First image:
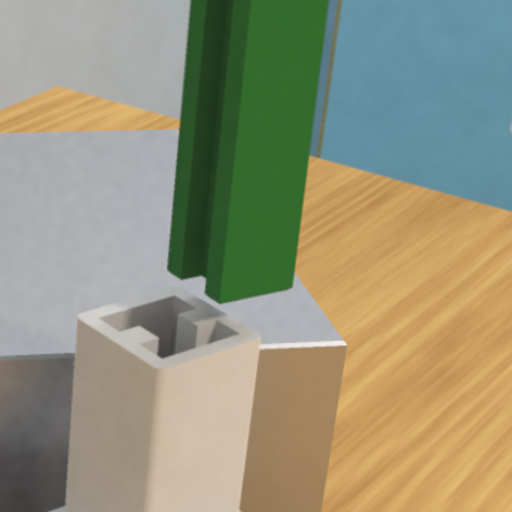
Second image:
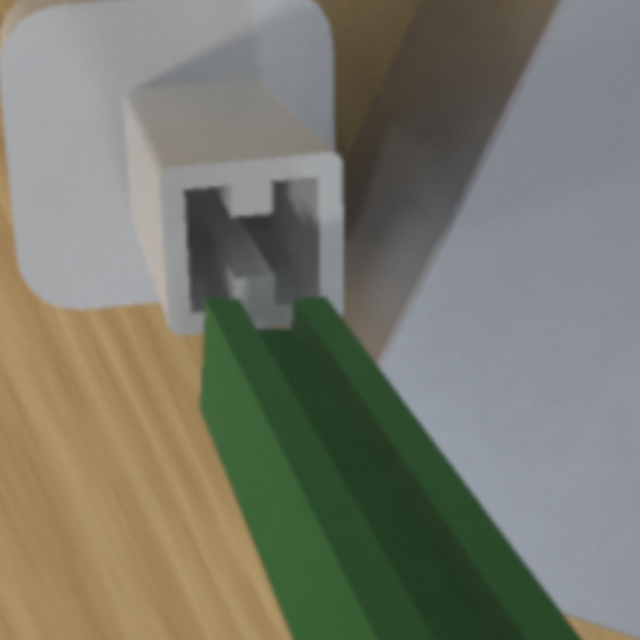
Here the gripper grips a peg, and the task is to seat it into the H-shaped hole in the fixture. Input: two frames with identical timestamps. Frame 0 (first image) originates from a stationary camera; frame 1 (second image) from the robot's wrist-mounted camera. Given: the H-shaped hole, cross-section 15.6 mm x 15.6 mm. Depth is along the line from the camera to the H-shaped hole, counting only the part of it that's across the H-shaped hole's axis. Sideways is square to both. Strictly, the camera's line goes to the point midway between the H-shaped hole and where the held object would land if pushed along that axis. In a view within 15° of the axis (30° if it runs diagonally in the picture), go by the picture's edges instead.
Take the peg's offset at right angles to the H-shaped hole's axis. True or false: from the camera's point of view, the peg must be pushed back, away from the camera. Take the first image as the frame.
False
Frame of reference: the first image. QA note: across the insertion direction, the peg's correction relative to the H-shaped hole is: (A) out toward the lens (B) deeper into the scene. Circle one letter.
A
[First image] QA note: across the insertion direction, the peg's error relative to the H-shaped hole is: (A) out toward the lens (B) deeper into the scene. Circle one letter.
B
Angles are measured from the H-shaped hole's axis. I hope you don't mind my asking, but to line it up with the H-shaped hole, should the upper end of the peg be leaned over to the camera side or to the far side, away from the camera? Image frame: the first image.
Camera side
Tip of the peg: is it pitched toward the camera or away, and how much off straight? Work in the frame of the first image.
Toward, 2°
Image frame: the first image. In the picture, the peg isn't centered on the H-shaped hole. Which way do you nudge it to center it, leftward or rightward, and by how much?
Leftward, 8.5 mm
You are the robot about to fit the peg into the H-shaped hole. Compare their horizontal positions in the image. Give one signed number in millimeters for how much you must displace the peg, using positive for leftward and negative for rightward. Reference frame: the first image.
+8.5 mm
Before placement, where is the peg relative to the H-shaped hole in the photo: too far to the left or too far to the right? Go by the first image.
It's too far to the right.
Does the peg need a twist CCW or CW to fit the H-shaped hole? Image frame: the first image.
It needs a 6° twist CCW.
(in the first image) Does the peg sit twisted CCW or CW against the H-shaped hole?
It sits twisted 6° CW.
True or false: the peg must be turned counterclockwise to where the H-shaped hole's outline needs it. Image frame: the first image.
True
